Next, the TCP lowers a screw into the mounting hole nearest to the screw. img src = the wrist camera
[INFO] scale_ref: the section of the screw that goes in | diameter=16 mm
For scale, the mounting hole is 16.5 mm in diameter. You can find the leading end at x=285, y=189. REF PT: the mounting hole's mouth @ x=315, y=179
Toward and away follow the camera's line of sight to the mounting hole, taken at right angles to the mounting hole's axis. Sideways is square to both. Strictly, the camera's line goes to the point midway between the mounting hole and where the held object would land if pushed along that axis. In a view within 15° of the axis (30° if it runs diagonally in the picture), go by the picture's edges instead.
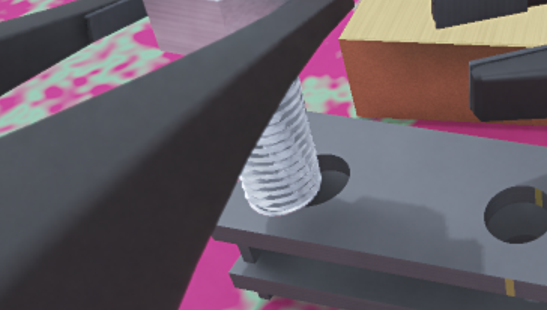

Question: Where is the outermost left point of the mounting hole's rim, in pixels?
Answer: x=280, y=193

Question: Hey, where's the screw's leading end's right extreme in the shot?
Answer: x=318, y=177

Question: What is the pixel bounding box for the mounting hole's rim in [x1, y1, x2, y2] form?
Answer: [279, 154, 350, 206]

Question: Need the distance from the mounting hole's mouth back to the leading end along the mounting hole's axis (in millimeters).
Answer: 8.1 mm

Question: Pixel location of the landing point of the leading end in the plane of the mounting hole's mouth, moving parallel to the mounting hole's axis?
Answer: x=293, y=213

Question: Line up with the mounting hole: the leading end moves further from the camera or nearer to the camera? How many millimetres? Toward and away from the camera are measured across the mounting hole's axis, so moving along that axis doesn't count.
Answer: further, 7.7 mm

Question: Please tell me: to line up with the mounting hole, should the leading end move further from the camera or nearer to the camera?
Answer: further

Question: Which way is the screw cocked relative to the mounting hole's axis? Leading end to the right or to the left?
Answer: left
